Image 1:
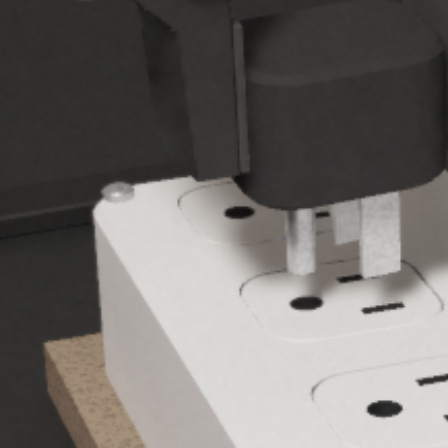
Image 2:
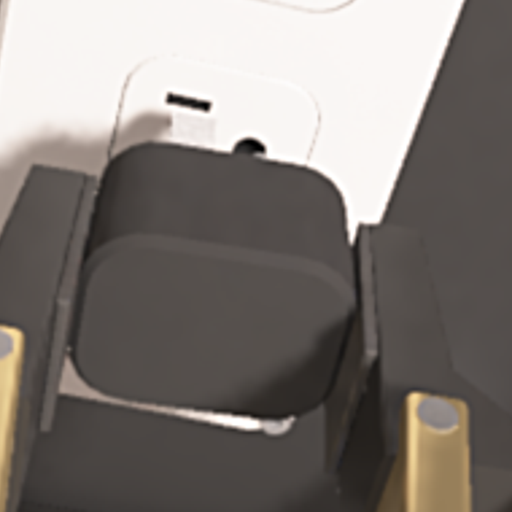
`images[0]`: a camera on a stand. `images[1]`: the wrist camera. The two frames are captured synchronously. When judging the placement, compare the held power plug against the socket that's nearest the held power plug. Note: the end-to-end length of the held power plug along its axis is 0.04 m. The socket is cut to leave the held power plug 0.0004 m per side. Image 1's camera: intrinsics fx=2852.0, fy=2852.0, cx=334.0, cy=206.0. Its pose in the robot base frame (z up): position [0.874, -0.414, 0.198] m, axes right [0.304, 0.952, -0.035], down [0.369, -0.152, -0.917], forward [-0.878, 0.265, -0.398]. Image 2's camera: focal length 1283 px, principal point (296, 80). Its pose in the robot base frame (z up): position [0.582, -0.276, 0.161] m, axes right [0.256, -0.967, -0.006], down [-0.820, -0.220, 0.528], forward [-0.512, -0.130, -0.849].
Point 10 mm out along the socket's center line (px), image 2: (208, 182)
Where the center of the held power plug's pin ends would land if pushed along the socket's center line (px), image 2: (224, 131)
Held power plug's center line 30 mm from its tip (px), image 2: (213, 287)
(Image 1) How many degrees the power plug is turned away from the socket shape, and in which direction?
3° counterclockwise
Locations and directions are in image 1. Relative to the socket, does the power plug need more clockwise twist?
Yes.
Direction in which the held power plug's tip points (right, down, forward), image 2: [-0.02, -0.49, 0.87]
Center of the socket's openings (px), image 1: (340, 297)
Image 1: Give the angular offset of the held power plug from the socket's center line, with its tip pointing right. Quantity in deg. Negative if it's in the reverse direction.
0
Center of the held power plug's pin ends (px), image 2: (221, 159)
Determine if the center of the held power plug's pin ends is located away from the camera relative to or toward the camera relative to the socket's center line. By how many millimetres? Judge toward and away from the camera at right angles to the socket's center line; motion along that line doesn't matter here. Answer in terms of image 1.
Toward, 3 mm
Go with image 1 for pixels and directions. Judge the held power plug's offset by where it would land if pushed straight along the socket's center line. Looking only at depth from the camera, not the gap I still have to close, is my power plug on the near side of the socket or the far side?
It's on the near side.
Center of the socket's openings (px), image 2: (212, 143)
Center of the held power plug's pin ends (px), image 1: (336, 263)
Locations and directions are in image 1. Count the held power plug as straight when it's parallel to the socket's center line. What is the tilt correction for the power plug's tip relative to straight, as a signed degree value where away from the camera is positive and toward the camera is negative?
-3°
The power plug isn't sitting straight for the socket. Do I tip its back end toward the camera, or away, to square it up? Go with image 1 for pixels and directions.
Away
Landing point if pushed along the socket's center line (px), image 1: (338, 305)
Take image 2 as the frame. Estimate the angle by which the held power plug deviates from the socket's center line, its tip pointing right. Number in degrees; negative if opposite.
-1
